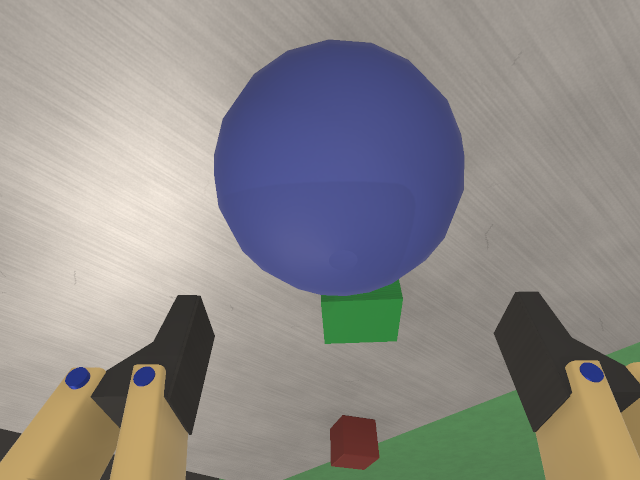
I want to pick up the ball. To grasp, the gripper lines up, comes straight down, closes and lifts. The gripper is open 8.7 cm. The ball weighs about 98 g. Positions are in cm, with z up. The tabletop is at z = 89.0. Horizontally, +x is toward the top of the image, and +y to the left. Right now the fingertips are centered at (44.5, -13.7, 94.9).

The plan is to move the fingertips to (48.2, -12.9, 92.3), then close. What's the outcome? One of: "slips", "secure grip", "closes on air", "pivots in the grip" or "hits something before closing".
secure grip

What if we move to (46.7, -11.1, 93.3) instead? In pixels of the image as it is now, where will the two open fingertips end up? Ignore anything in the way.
(113, 222) and (417, 218)

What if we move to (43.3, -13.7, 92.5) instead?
(228, 280) and (469, 278)
